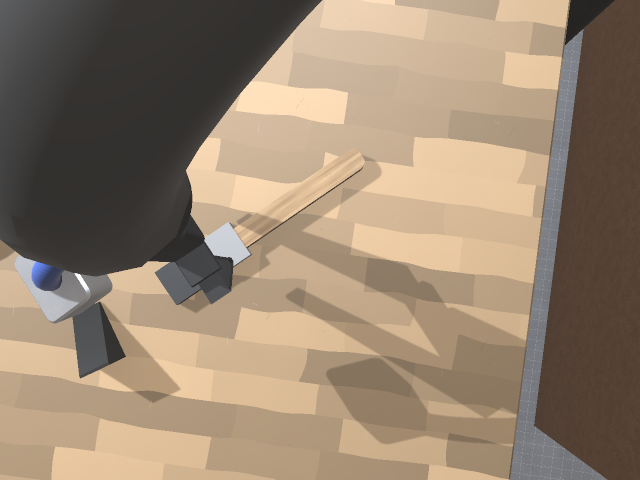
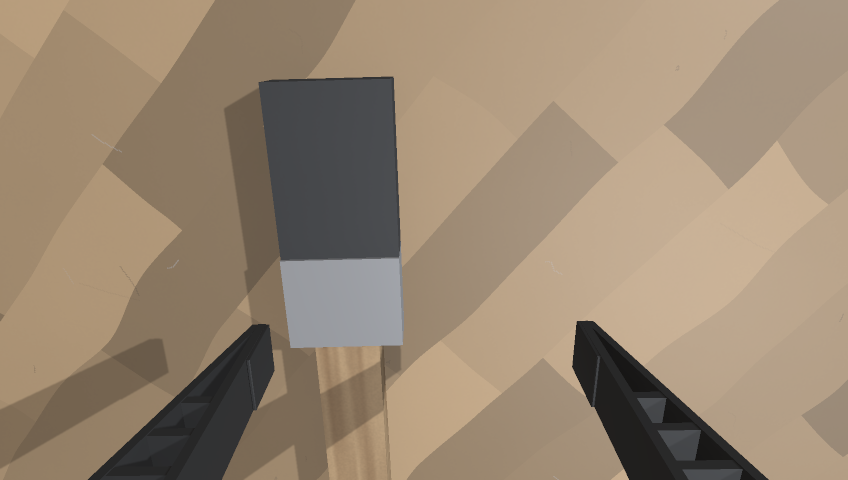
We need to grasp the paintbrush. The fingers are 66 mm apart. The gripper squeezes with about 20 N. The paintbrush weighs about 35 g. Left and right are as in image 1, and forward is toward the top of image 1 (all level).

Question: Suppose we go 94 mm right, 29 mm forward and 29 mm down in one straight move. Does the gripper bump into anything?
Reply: No
